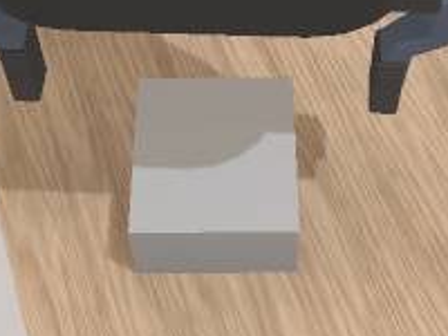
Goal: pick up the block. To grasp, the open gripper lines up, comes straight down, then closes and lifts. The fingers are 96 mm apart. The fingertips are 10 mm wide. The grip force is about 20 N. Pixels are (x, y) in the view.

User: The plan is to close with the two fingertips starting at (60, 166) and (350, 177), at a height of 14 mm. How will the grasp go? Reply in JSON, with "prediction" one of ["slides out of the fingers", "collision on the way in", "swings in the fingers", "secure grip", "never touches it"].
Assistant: {"prediction": "secure grip"}
